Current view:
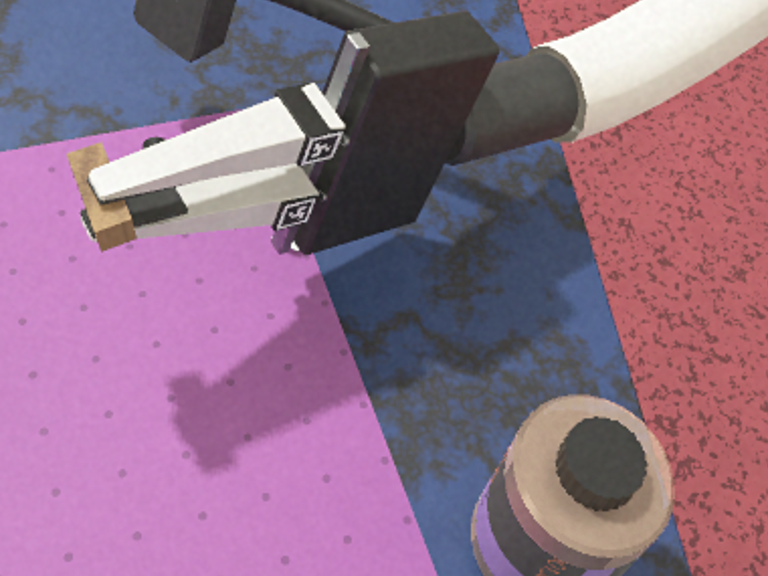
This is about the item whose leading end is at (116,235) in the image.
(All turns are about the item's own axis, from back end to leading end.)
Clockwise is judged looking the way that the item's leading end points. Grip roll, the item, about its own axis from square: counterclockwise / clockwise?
clockwise

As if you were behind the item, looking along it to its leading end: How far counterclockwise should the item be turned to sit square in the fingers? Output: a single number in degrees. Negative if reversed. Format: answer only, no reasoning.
19
